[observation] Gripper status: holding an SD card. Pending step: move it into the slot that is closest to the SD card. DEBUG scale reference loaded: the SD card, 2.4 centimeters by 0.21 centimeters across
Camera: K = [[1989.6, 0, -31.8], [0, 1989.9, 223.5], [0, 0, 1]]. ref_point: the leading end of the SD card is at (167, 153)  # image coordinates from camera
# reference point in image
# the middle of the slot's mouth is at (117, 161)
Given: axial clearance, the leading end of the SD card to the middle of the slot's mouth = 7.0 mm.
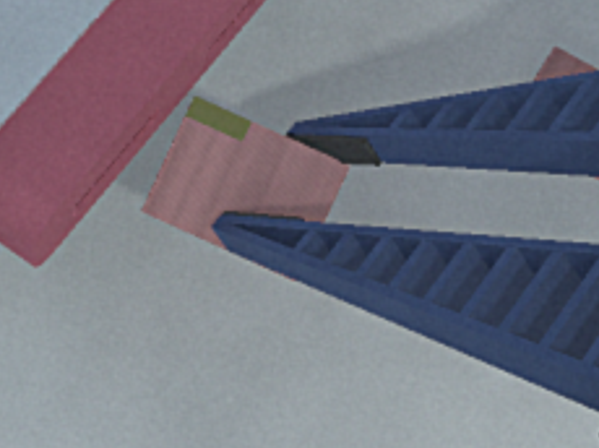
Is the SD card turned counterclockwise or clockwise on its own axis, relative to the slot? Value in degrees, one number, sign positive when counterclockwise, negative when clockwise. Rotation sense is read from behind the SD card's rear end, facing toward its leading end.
+24.8

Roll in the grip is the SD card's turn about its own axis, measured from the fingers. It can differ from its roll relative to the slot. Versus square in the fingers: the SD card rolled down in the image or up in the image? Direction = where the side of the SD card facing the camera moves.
Down

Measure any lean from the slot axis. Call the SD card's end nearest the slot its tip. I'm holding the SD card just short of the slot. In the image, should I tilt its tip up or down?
Up

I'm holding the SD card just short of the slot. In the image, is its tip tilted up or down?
Down

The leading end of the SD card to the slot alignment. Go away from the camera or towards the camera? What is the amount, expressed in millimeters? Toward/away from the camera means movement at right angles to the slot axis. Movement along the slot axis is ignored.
Can't tell exactly from this view: probably between 3.0 mm towards and 8.0 mm away. I'd look again from closer, or from another side.

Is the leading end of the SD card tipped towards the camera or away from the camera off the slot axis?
Towards

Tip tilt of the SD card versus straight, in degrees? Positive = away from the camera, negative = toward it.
-11.6°

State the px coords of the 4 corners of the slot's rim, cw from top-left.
(157, 110), (155, 119), (76, 212), (77, 204)

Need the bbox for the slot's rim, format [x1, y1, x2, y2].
[76, 110, 157, 212]

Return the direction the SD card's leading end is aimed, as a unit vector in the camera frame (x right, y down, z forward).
[-0.91, -0.42, 0.06]

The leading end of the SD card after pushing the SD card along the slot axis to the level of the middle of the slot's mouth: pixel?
(137, 133)

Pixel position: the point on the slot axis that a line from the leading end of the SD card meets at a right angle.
(147, 181)

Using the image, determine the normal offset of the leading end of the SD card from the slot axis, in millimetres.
6.6
